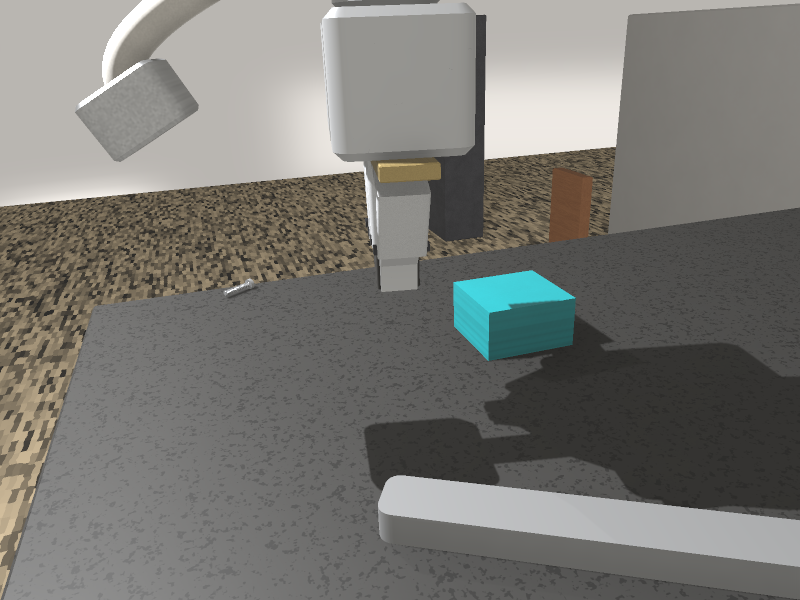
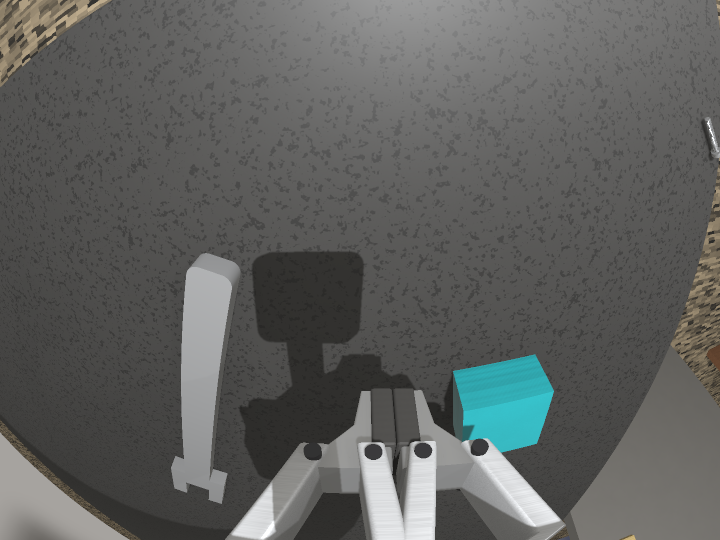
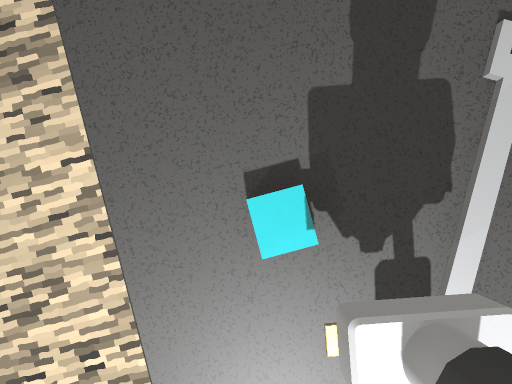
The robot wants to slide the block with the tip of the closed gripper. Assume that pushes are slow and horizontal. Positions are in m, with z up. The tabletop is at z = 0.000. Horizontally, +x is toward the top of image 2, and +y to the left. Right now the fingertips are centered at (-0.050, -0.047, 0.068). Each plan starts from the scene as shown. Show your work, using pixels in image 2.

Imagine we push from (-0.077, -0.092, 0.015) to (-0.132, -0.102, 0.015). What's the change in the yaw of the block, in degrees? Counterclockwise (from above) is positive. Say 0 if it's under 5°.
Center of mass: (498, 410)
Path: (470, 351) to (467, 417)
Looking along the push, its line passes 0.019 m right of the center of mass.
Pushing on the right turns it counterclockwise.
Answer: 23

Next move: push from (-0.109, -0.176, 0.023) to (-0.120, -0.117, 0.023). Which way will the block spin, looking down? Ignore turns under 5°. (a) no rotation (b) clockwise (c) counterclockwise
Center of mass: (498, 410)
Path: (589, 390) to (500, 413)
Looking along the push, its line passes 0.008 m right of the center of mass.
Pushing on the right turns it counterclockwise.
Answer: c

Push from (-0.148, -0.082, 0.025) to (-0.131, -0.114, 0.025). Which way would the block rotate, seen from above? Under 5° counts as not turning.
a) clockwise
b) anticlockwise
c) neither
Center of mass: (498, 410)
Path: (433, 447) to (490, 427)
The line of the push goes through the center of mass.
That leaves almost no lever to turn it.
Answer: c

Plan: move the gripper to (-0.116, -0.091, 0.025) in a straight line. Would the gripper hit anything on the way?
Path of the gripper's tip: (390, 407) to (458, 415)
Height above the table: 0.068 m to 0.025 m
After 0.080 m, a finger hits the block at (466, 410).
Answer: Yes

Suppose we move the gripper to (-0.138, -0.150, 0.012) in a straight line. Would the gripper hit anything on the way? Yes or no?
Path of the gripper's tip: (390, 407) to (534, 412)
Height above the table: 0.068 m to 0.012 m
After 0.102 m, a finger hits the block at (524, 401).
Answer: Yes
